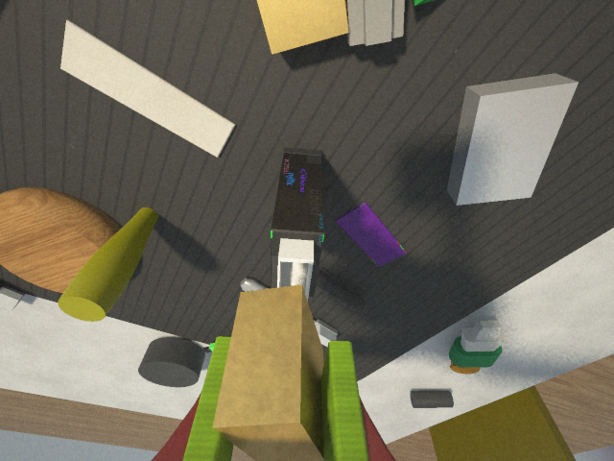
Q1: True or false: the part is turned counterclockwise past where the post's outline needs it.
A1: True

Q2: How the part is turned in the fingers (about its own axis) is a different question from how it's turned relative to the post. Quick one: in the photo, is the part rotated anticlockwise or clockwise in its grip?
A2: It's rotated anticlockwise in its grip.

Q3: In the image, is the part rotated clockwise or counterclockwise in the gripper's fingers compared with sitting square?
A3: counterclockwise

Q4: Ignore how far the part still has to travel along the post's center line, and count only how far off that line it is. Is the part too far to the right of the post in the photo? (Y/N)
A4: N

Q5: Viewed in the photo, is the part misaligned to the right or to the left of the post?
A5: Left

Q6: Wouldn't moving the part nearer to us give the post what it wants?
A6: No

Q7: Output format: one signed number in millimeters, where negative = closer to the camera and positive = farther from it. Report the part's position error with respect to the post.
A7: -9.5

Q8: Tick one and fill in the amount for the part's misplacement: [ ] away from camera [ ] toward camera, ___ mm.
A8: Toward camera, 9.5 mm
